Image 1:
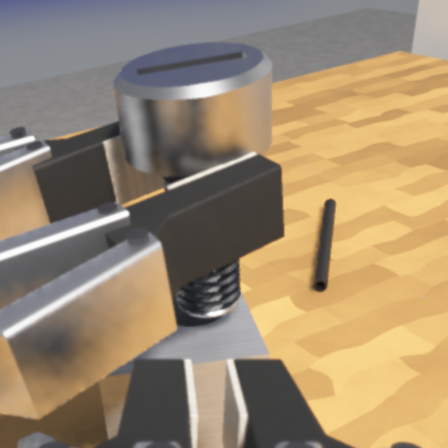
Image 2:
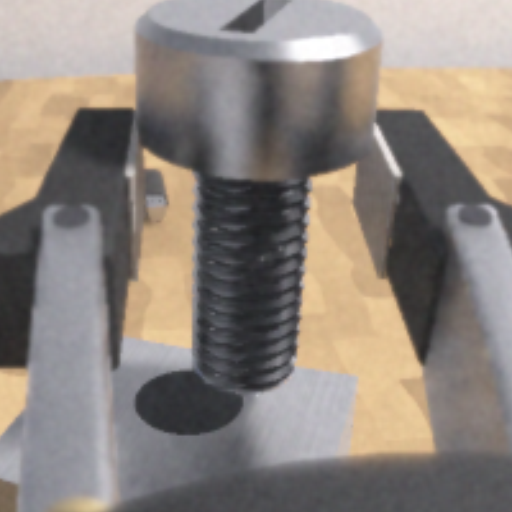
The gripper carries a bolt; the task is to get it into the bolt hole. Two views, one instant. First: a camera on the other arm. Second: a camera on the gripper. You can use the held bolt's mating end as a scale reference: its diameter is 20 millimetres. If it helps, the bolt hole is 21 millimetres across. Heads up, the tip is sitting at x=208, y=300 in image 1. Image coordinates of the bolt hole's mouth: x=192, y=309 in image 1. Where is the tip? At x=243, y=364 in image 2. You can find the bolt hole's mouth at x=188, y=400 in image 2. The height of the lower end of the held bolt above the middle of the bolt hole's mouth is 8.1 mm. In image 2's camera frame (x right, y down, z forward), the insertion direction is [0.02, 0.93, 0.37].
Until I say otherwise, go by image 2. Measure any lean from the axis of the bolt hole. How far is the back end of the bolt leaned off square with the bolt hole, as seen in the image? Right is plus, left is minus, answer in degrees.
2°
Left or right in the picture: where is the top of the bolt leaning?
Right
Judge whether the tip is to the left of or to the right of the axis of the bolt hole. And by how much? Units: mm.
10.4 mm right
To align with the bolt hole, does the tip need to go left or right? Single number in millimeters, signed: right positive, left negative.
-10.4
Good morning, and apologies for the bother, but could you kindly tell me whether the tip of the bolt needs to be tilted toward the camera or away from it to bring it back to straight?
Toward
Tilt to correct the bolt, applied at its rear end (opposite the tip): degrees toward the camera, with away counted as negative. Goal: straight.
-3°
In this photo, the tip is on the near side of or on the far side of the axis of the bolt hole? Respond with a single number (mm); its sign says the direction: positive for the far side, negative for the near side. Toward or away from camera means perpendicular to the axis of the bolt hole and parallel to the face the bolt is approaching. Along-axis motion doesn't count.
0.5
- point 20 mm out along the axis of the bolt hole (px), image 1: x=190, y=251
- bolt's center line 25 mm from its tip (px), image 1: x=203, y=224
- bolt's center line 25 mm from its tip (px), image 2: x=249, y=249
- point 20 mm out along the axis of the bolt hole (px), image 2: x=186, y=312
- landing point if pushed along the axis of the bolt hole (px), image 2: x=242, y=399
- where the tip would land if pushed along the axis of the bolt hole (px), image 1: x=209, y=323
